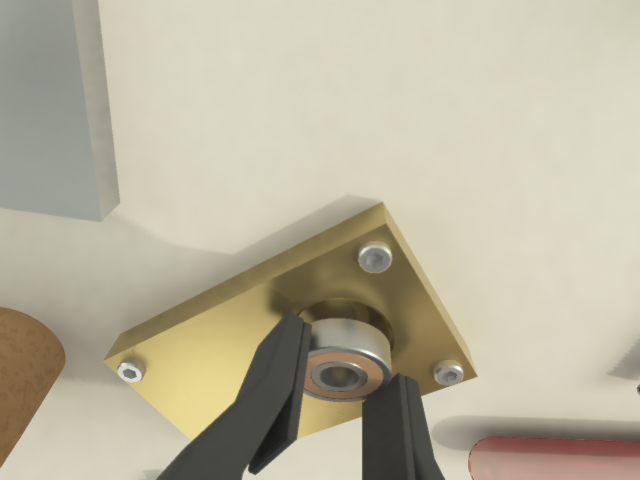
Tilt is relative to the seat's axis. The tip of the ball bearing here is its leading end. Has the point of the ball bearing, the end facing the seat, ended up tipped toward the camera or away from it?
Toward the camera
